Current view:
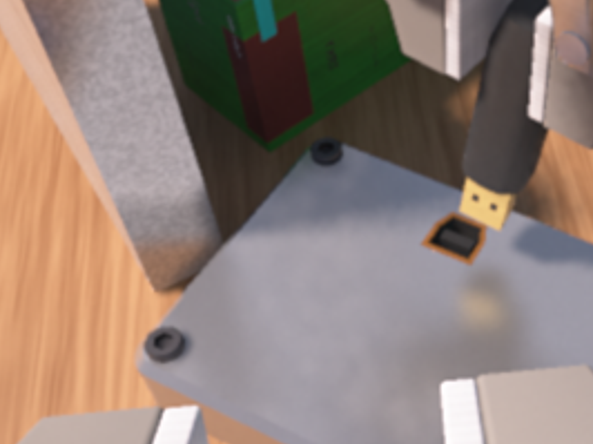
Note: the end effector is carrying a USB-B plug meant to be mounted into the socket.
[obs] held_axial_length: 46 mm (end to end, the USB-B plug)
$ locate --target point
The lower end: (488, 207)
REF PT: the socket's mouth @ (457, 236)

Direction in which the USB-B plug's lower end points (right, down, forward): [-0.19, 0.55, 0.82]
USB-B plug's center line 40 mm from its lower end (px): (532, 43)
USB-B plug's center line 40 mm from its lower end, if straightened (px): (494, 29)

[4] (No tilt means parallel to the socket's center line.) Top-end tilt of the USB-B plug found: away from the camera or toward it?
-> The top end is tilted 3° toward the camera.
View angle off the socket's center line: 38°

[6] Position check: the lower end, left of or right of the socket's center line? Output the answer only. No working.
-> Right

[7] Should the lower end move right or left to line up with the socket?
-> Left

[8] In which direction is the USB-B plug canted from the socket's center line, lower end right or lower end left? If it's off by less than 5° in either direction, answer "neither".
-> Left

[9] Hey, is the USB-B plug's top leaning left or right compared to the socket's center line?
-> Right
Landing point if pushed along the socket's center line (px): (487, 246)

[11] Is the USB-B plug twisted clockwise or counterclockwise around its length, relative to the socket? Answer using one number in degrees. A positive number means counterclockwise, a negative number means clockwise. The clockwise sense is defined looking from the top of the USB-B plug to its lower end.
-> 0
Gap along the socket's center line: 11 mm

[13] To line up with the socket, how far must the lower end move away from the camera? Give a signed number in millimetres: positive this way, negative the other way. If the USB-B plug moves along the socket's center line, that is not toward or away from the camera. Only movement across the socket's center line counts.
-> 2

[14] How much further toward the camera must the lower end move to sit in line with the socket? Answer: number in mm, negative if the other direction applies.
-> -2
